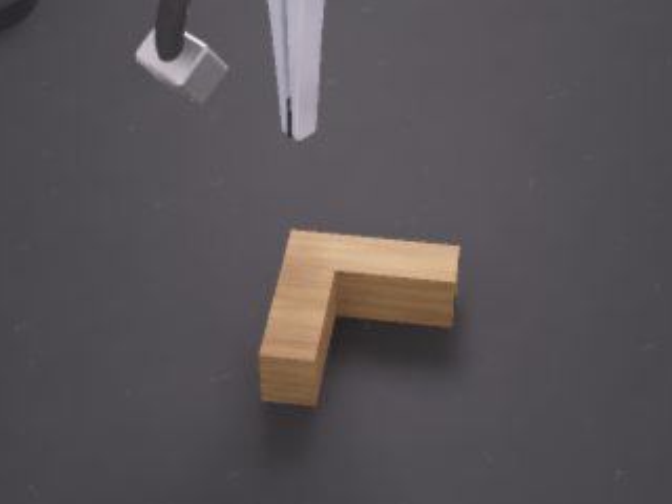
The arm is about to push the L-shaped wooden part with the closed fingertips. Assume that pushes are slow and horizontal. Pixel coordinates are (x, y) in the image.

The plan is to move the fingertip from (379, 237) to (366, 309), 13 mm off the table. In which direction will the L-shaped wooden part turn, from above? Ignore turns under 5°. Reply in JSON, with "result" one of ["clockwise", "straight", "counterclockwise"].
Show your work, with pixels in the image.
In the image, it goes mostly down.
The center of mass is at (341, 301). Projected to the push's height, it's at (341, 306).
The push's line passes right of the center of mass.
Pushing down, right of the center of mass, turns it clockwise.
Answer: {"result": "clockwise"}
